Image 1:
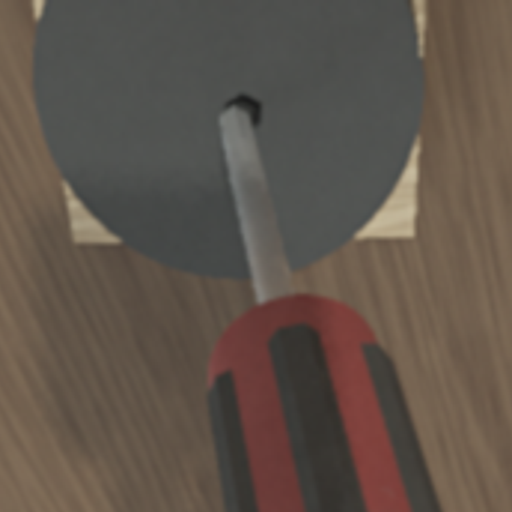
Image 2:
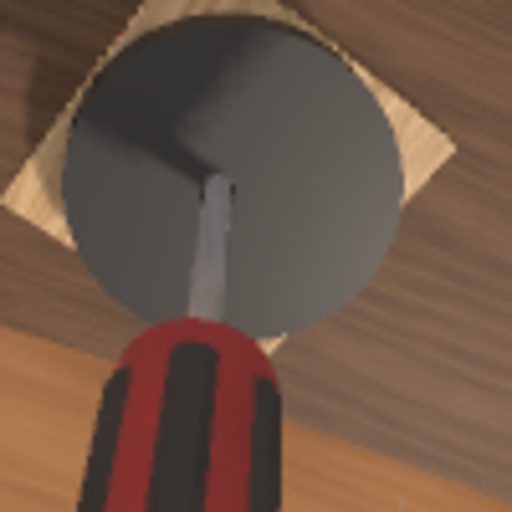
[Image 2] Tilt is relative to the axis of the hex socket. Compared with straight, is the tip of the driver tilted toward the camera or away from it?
The tip is tilted 5.1° toward the camera.

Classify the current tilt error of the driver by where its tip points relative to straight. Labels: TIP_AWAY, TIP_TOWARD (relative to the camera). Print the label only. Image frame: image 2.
TIP_TOWARD

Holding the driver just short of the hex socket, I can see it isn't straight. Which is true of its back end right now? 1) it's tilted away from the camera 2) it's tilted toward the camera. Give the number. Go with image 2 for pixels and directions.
1

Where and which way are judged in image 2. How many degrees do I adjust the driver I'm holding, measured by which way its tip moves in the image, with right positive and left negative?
-7.3°

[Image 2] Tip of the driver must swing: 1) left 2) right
1

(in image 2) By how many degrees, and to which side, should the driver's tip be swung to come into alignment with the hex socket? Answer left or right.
7.3 degrees, left

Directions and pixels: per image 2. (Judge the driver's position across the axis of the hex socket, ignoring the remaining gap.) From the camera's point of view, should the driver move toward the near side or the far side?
Toward the far side.

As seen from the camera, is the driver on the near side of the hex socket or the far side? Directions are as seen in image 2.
near

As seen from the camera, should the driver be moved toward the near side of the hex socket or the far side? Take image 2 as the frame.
far
